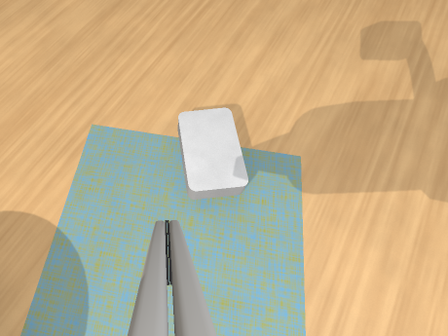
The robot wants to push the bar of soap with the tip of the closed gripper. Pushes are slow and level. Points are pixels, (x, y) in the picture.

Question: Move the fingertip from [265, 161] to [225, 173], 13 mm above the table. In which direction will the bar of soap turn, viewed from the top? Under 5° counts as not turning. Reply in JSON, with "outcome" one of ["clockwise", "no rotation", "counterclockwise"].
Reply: {"outcome": "clockwise"}
